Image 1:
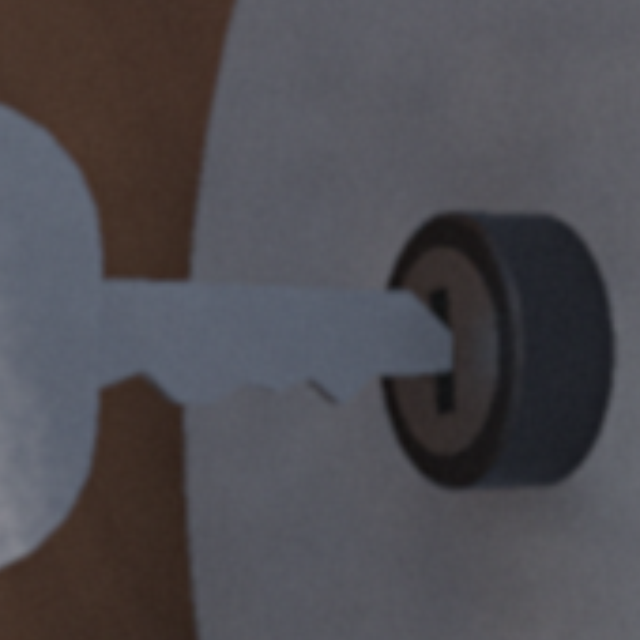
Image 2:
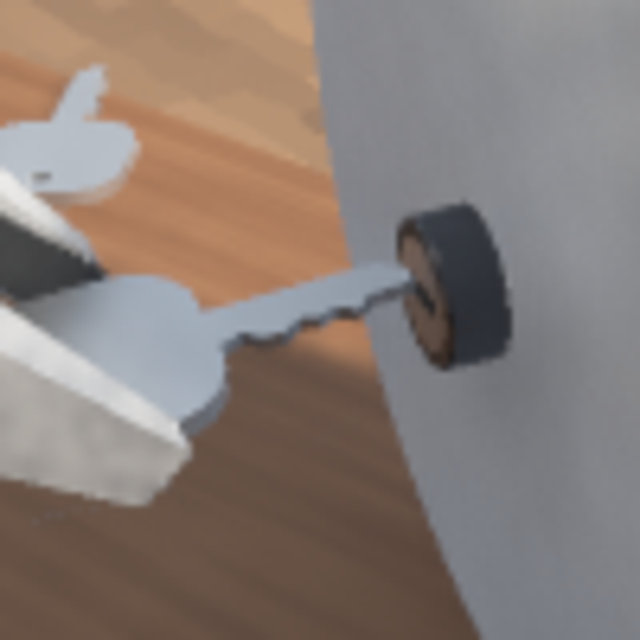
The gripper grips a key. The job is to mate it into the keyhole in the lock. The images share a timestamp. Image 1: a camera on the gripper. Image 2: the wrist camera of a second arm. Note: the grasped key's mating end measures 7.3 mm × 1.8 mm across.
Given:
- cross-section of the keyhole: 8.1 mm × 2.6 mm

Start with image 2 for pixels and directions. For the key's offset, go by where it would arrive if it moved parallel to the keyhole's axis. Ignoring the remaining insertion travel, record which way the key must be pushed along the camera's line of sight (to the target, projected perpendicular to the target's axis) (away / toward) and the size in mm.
Away, 1.5 mm
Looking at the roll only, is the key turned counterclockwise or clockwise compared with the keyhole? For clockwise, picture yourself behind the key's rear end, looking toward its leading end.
clockwise
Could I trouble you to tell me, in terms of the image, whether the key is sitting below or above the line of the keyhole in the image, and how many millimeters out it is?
Above, 1.9 mm
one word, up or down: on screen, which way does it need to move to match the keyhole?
down
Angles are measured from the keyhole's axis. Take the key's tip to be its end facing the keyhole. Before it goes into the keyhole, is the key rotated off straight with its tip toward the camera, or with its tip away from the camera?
It's rotated with its tip toward the camera.
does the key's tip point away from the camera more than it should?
no
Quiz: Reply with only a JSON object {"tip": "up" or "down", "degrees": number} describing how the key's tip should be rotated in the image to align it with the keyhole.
{"tip": "down", "degrees": 3}
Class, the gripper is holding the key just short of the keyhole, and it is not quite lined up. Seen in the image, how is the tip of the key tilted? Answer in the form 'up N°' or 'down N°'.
up 3°
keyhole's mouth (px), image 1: (442, 350)
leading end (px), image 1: (445, 351)
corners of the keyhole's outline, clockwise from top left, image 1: (428, 291), (448, 285), (457, 411), (436, 415)
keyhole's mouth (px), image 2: (422, 294)
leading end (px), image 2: (411, 279)
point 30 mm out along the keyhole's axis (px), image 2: (166, 357)
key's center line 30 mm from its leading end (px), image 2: (153, 355)
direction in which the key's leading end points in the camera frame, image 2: [0.94, -0.29, 0.18]
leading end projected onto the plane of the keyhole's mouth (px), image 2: (422, 277)
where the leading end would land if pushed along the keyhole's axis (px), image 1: (462, 351)
